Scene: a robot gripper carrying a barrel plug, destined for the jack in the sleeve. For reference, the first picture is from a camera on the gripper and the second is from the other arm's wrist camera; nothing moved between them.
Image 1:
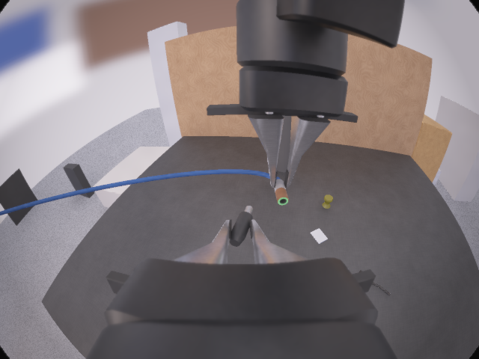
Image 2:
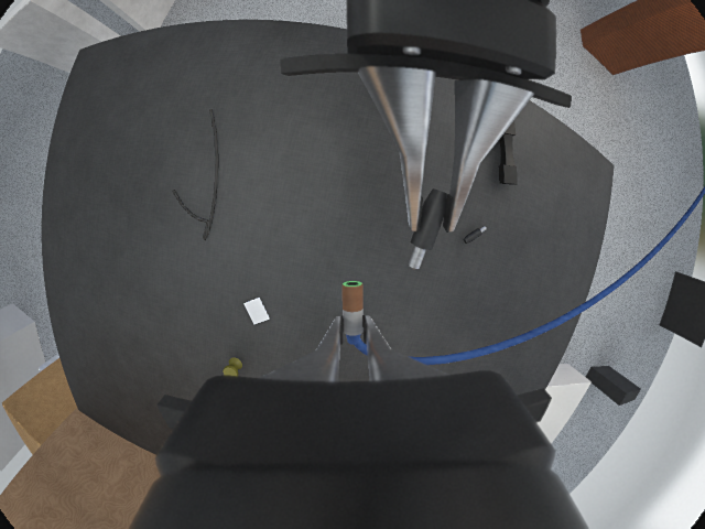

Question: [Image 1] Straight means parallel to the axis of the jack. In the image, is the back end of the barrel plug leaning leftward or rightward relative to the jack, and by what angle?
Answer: Leftward, 16°

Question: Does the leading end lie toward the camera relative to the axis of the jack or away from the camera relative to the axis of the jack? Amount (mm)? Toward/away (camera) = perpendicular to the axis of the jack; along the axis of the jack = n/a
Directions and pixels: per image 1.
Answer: 6.1 mm toward

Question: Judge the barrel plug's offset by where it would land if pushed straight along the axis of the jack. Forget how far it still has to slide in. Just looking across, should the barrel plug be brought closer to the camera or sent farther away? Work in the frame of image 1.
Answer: farther away

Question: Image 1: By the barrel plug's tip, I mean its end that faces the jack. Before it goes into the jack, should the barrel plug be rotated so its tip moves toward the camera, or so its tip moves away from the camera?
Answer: It should be rotated so its tip moves toward the camera.

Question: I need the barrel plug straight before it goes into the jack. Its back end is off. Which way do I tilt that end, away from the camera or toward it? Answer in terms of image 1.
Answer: Away from the camera.
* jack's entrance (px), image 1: [283, 201]
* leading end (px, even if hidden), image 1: [249, 207]
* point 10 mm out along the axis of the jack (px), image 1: [285, 210]
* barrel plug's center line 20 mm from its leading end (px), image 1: [242, 225]
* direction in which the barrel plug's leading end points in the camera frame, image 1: [0.30, -0.50, 0.81]
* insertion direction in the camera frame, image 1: [0.00, -0.60, 0.80]
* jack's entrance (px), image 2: [352, 283]
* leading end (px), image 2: [412, 268]
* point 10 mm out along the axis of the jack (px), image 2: [352, 262]
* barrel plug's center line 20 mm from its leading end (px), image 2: [427, 227]
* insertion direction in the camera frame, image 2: [0.02, 0.98, 0.21]
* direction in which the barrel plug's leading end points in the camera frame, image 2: [-0.28, 0.91, 0.29]
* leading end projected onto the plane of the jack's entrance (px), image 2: [412, 282]
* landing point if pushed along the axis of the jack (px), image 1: [249, 201]

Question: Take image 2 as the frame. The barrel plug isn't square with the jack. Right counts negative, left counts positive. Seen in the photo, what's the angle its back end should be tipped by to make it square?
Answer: 18°
